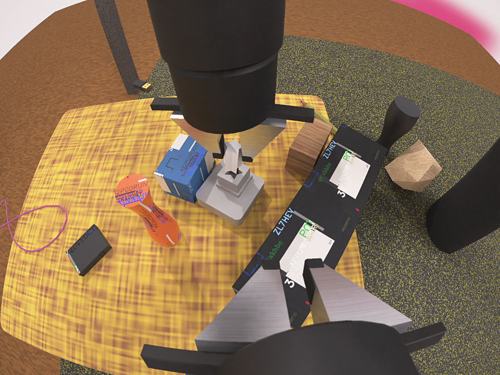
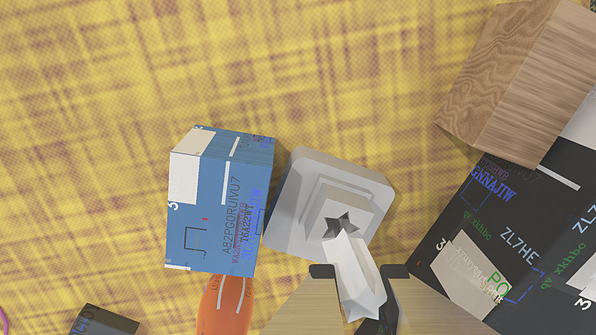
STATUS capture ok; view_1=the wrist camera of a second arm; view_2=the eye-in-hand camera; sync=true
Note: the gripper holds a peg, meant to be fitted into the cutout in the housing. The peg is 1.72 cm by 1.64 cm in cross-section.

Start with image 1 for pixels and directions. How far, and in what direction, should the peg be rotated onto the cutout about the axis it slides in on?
21 degrees clockwise

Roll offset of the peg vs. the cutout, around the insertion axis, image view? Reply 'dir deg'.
ccw 21

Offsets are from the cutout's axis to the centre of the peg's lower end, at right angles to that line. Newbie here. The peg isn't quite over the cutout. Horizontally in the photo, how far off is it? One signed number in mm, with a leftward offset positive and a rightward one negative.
+1.0 mm

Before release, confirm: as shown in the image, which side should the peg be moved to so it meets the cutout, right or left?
Right

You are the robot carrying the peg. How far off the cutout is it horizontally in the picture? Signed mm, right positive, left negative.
-1.0 mm

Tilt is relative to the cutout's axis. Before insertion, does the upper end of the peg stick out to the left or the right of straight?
right

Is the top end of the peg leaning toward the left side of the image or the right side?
Right side

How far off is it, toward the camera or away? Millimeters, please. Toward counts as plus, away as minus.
+1.4 mm

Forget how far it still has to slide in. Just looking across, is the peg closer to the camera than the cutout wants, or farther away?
closer

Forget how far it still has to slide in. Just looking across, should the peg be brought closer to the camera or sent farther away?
farther away

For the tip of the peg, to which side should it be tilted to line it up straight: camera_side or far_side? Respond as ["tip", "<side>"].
["tip", "camera_side"]
